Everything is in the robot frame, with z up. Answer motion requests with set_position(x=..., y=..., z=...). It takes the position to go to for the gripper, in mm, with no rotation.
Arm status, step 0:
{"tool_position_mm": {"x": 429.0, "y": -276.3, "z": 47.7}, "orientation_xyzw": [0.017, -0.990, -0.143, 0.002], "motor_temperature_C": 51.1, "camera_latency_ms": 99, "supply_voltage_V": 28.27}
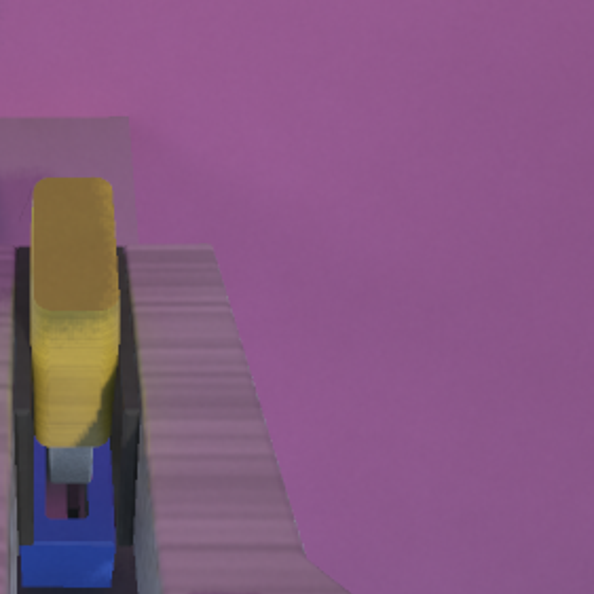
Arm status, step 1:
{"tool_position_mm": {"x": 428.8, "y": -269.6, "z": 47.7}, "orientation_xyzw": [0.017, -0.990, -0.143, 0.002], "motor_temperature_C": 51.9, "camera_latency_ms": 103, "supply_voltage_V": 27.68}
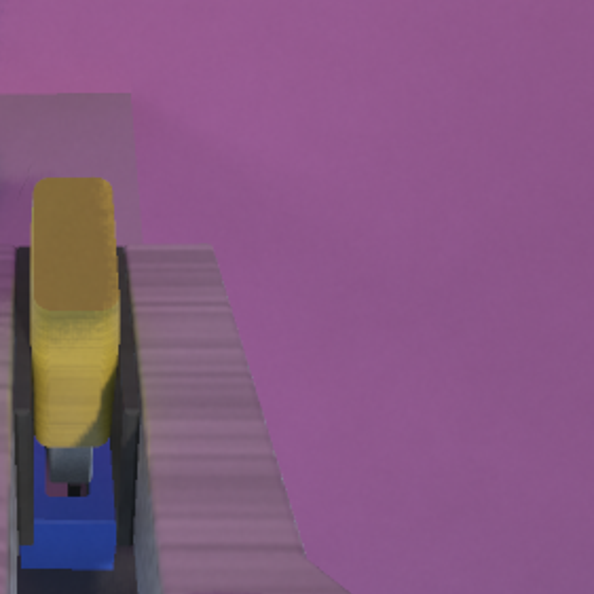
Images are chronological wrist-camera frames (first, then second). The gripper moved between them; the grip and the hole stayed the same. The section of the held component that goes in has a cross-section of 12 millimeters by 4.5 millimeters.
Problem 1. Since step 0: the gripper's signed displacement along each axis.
{"x": -0.2, "y": 6.7, "z": 0.0}
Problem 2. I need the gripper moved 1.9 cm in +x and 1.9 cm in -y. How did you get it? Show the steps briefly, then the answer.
Now at {"x": 428.8, "y": -269.6, "z": 47.7}
Move by {"x": 19.0, "y": -19.0, "z": 0.0}
x: 428.8 + 19.0 = 447.8
y: -269.6 - 19.0 = -288.6
z: 47.7 + 0.0 = 47.7
Answer: set_position(x=447.8, y=-288.6, z=47.7)
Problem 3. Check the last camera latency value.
103 ms
